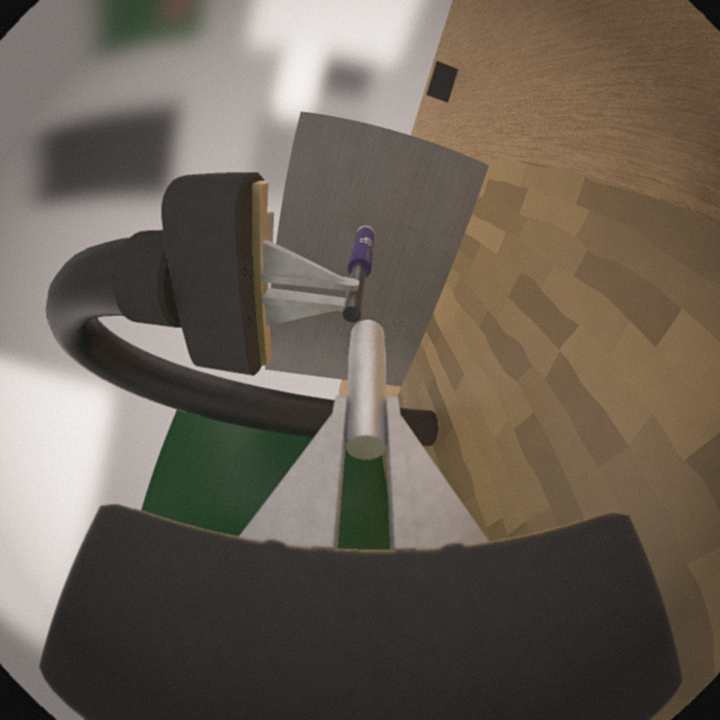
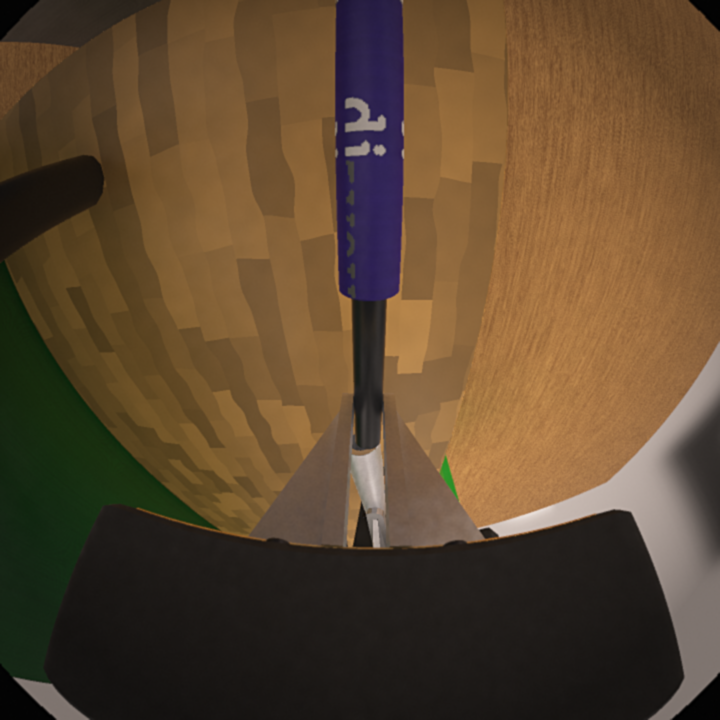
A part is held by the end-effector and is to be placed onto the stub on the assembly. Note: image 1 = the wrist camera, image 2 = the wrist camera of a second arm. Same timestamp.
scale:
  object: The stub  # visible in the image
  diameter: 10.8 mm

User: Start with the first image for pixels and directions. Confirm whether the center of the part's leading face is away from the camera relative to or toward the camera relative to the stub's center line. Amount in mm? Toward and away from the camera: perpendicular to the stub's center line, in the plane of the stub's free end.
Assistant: 4 mm away
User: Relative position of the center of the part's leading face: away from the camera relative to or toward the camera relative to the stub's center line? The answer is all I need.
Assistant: Away
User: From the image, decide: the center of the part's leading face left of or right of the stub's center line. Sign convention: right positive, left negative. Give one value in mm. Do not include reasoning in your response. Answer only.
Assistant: 10
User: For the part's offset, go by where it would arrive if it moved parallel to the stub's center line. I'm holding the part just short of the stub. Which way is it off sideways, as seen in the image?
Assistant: Right.
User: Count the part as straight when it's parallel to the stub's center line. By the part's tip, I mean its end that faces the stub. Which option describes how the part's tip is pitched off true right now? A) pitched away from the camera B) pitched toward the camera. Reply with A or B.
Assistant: A
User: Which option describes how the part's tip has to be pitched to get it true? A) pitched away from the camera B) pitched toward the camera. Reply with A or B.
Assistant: B
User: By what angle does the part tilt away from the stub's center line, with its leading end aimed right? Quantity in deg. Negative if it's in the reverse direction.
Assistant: -1
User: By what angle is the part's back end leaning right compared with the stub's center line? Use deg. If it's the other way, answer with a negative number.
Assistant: 1
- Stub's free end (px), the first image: (351, 314)
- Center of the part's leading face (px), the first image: (367, 334)
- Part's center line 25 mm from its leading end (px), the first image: (367, 360)
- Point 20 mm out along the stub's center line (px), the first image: (348, 335)
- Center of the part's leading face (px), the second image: (361, 441)
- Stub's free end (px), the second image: (367, 439)
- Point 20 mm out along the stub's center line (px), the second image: (367, 467)
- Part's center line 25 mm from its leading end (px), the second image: (367, 470)
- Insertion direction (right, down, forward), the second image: [0.00, -0.85, -0.53]
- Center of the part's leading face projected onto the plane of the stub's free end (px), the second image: (360, 422)
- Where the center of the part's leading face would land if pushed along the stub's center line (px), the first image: (368, 321)
